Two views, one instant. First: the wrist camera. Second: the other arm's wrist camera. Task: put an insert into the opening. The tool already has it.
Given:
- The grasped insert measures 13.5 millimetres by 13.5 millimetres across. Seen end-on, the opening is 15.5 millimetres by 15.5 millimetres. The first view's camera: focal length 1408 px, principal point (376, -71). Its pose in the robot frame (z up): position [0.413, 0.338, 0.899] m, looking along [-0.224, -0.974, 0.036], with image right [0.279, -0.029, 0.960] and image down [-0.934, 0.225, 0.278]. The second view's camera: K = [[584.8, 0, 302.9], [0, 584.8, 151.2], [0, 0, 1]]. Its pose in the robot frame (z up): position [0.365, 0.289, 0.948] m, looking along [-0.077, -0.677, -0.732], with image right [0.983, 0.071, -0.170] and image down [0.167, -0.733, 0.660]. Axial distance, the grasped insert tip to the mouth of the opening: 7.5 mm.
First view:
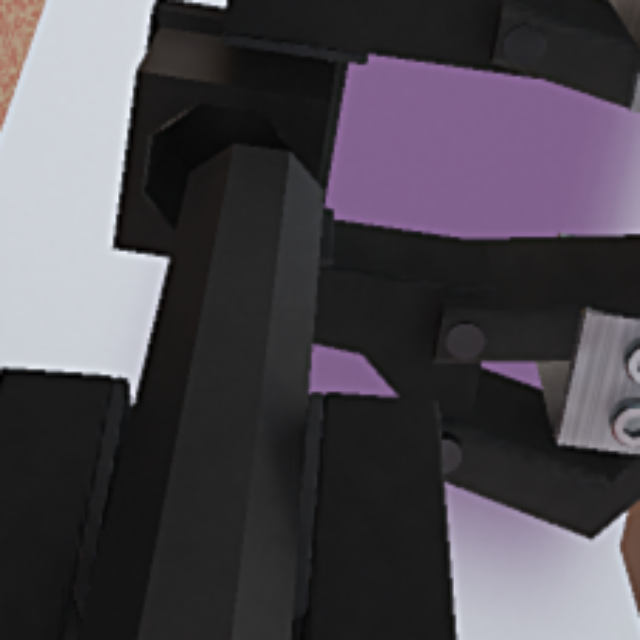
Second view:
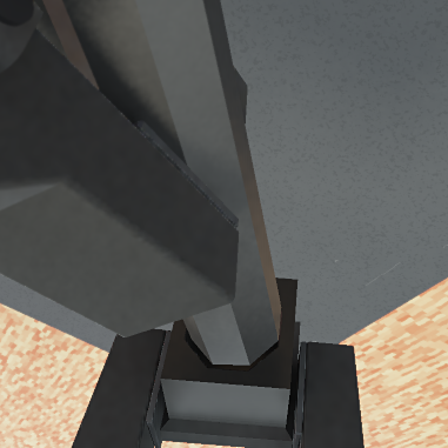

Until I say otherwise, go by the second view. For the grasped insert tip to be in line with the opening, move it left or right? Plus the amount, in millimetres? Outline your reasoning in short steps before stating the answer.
Tip at (237, 325), opening at (234, 325)
Gap along the axis ≈ 7.5 mm
Pushed straight in, it lands at (238, 348)
Its miss has a component of 3.5 px right
Scale that way ≈ 5.97 px/mm
Offset = 3.5 / 5.97 = 0.6 mm
Answer: left, 0.6 mm
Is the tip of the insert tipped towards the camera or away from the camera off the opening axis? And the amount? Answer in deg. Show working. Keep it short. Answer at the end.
If it were straight, the insert would be seen about 30° from end-on
It's seen about 30° from end-on
Its back end leans 30 - 30 = 0°
Answer: 0 deg
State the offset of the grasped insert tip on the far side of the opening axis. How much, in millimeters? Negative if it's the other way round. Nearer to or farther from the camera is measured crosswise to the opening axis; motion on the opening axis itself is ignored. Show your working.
The second view: tip at (237, 325), opening at (234, 325)
The first view: tip at (254, 201), opening at (220, 176)
Let g be the gap along the axis, d the offset away from the second view's camera, and s the offset to the right in the second view
s ≈ 0.6 mm
In the second view it looks 0.0 mm out along the axis: 0.5 g + 0.87 d = 0.0
In the first view it looks 4.0 mm across the axis (right is positive): -0.96 d - 0.29 s = 4.0
Solving: g = 7.6 mm, d = -4.3 mm
Answer: -4.3
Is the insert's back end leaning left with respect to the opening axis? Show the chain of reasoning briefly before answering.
Tip at (237, 325)
50 mm back along its center line: (157, 70)
If it were straight, that would be at (233, 62)
The difference has a component of 75.7 px left
At about 10.37 px/mm, that's 75.7 / 10.37 = 7.3 mm
Its back end leans asin(7.3 / 50) = 8° that way, so its tip points right
Answer: yes
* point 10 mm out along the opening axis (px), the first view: (207, 216)
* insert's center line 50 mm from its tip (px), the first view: (190, 604)
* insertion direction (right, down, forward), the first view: [0.01, -0.23, 0.97]
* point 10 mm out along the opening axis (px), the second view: (233, 292)
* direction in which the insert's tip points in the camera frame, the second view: [0.08, 0.70, 0.71]
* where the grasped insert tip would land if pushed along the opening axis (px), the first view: (261, 171)
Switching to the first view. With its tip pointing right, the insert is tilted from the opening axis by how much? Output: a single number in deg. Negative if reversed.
-3
